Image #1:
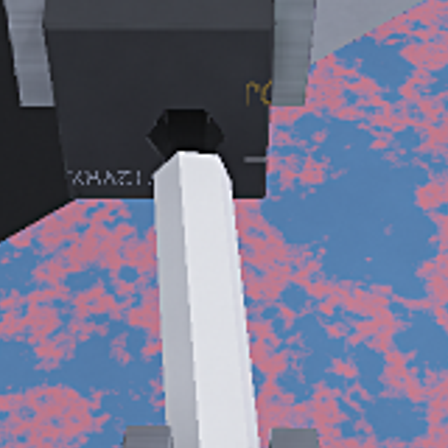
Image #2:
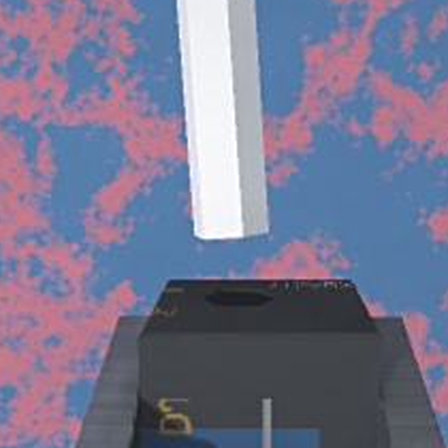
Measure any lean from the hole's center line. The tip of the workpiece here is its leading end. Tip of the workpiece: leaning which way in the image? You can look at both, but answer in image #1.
Left

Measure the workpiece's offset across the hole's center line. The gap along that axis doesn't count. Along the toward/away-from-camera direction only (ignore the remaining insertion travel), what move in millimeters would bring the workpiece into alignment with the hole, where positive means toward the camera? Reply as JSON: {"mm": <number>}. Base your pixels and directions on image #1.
{"mm": -1.1}

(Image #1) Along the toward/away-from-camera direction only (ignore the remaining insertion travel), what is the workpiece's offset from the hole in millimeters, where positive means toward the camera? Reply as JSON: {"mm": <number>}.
{"mm": 1.1}

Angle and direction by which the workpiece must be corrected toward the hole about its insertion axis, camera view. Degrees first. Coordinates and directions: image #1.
11.5° counterclockwise

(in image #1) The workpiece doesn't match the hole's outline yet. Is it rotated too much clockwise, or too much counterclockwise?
It's rotated too much clockwise.

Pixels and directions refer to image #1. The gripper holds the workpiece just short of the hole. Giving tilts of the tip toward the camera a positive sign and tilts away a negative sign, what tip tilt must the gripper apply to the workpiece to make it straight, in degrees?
-4.1°

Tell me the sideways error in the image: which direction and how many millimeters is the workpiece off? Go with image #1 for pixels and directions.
Right, 1.1 mm

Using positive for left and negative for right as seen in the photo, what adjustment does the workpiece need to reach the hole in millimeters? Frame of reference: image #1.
+1.1 mm

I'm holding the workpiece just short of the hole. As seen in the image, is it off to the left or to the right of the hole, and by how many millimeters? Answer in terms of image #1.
To the right, 1.1 mm
